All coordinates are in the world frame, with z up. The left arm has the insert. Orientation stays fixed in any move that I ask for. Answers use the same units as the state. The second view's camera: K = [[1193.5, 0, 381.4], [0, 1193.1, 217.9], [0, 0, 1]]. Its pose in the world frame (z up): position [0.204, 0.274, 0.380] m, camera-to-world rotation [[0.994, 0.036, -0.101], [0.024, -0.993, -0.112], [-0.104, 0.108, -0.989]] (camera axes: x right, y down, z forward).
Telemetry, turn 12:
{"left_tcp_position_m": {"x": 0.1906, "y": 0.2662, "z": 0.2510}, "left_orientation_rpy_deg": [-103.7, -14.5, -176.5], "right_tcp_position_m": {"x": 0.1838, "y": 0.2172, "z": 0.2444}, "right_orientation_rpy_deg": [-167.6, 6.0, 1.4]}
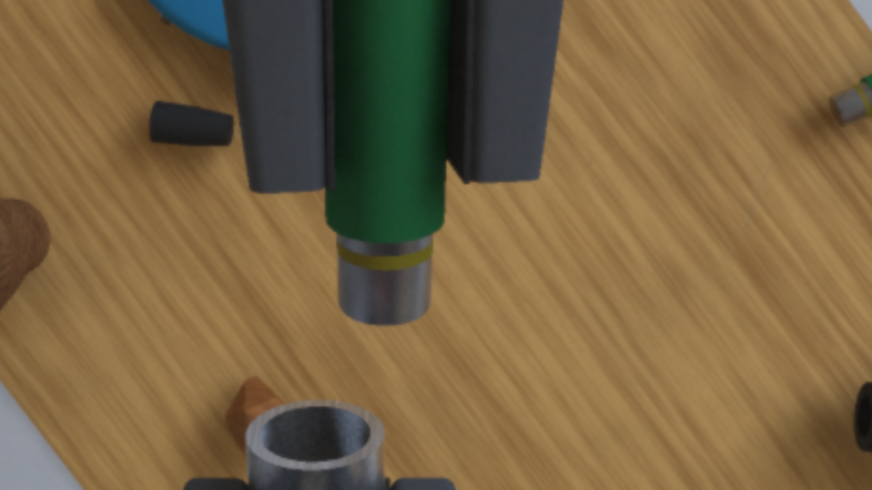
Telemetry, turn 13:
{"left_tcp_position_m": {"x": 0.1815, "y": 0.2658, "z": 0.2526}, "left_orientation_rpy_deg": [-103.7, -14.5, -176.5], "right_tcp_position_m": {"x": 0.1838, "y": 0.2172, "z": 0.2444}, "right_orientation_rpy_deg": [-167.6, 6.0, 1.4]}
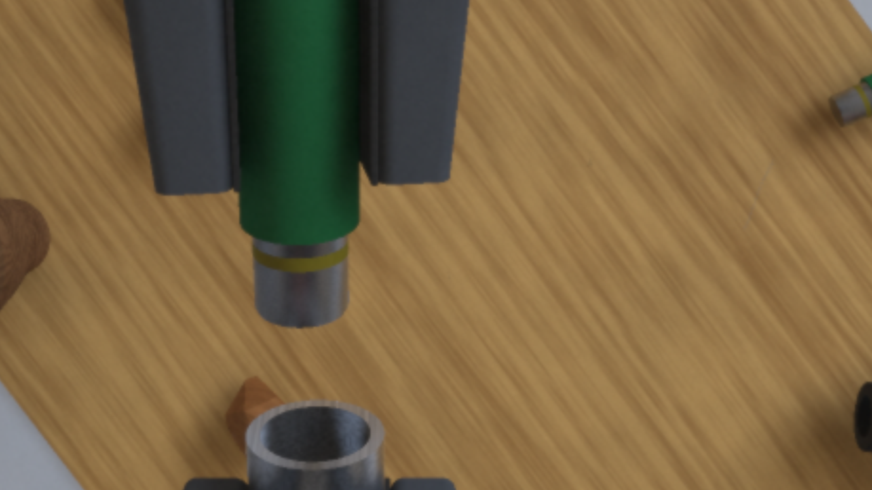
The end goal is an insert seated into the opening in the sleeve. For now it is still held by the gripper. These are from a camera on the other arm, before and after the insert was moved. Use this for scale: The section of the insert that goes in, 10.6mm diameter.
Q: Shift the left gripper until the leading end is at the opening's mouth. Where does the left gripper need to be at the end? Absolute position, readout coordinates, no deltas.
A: {"x": 0.1841, "y": 0.2529, "z": 0.2580}
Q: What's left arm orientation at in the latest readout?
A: [-103.7, -14.5, -176.5]
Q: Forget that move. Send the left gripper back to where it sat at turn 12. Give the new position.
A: {"x": 0.1906, "y": 0.2662, "z": 0.2510}
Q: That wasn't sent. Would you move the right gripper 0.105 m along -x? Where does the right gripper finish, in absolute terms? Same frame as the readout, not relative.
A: {"x": 0.0788, "y": 0.2172, "z": 0.2444}
